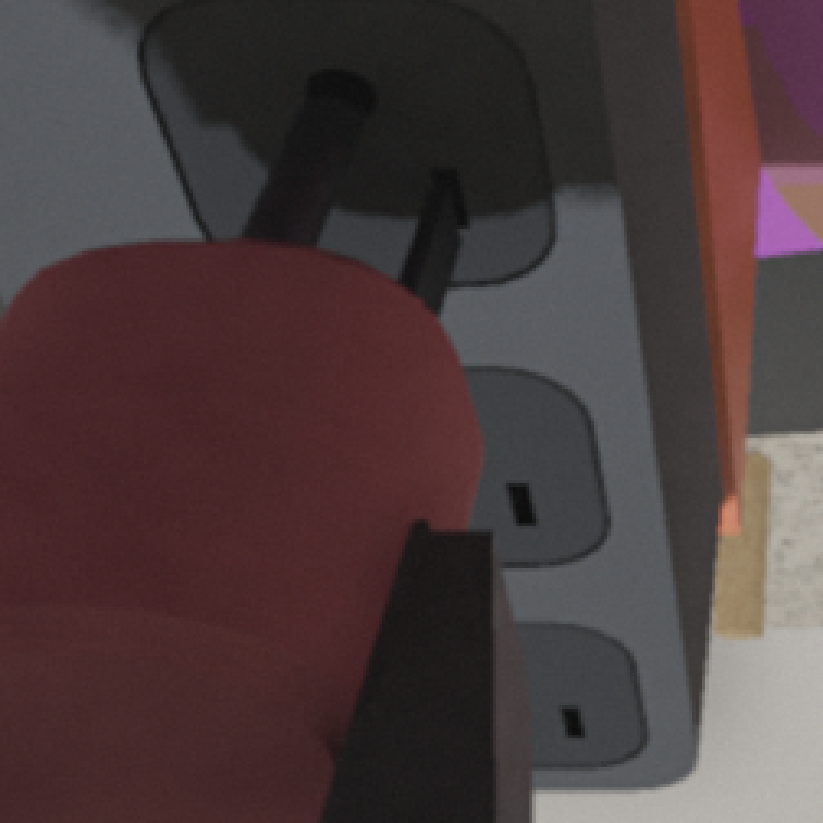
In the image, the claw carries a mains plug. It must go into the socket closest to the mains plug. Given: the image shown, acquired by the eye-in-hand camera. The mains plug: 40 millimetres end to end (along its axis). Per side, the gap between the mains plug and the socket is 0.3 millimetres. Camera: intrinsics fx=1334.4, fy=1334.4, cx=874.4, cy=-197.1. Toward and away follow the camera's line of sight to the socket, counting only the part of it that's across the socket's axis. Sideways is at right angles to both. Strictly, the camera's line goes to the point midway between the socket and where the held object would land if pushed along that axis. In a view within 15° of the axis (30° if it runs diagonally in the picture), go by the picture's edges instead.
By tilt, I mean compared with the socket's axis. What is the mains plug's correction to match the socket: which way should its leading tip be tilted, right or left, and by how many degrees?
Right, 2 degrees
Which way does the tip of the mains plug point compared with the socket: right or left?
Left
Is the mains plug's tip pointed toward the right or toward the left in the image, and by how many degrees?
Toward the left, 2°
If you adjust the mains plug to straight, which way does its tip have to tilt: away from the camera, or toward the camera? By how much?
Away from the camera, 2 degrees
